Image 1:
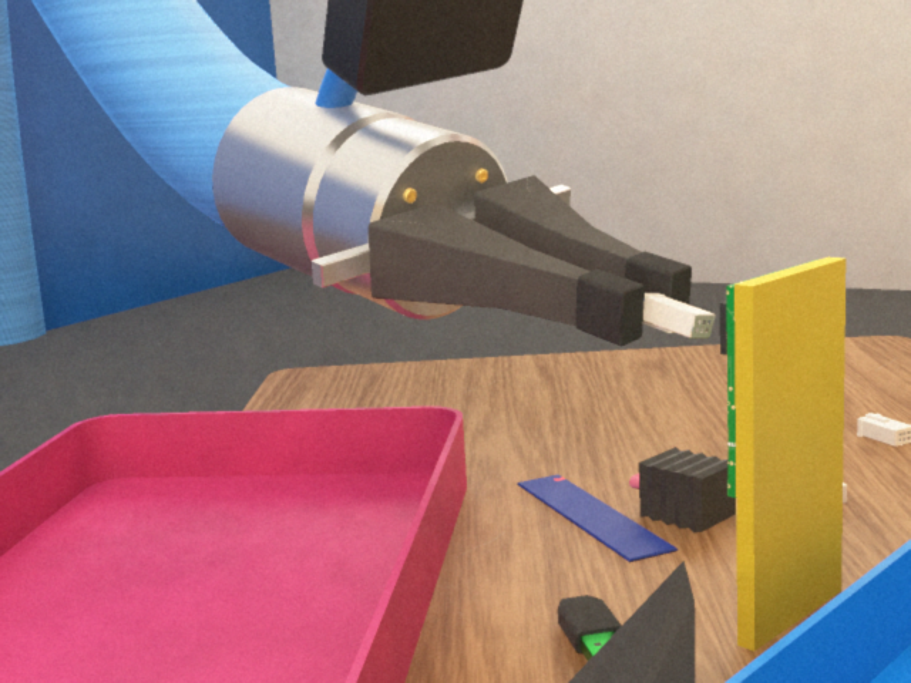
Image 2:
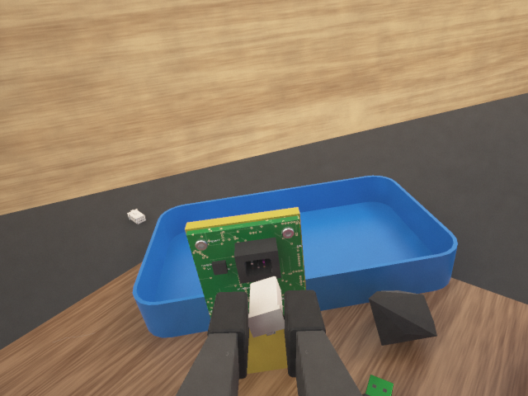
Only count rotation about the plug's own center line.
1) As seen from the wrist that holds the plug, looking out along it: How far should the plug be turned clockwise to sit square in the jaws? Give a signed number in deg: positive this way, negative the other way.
17.8
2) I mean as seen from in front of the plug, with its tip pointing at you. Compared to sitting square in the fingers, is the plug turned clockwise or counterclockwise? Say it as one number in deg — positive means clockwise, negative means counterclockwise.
17.8
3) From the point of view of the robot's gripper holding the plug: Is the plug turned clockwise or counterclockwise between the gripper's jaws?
counterclockwise
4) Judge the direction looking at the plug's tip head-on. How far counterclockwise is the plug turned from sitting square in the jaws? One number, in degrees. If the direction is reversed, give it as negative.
-17.8
